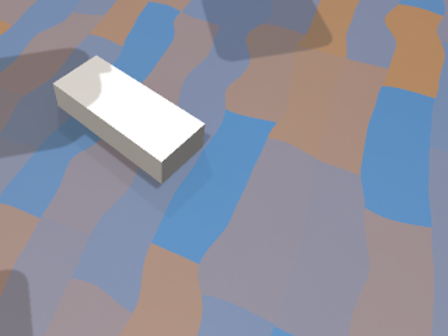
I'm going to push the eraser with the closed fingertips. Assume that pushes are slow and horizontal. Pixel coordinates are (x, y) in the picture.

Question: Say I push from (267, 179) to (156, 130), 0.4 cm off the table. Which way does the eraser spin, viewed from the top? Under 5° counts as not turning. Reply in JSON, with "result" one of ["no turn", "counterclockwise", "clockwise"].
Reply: {"result": "no turn"}
